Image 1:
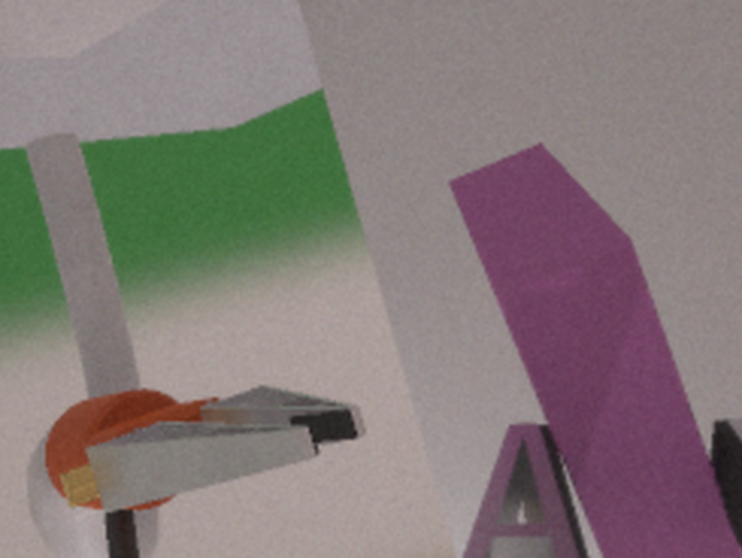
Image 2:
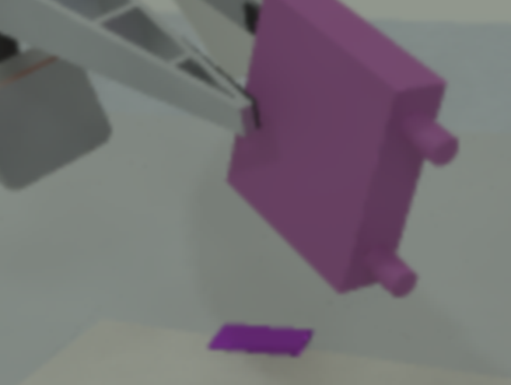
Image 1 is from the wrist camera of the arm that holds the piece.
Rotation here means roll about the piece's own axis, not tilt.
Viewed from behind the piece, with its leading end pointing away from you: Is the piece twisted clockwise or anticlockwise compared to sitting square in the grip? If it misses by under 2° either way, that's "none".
anticlockwise
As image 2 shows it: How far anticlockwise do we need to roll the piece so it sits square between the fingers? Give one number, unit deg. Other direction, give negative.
21.2
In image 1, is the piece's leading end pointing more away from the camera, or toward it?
away
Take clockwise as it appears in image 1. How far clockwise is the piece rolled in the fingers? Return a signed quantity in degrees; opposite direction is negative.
-21.2
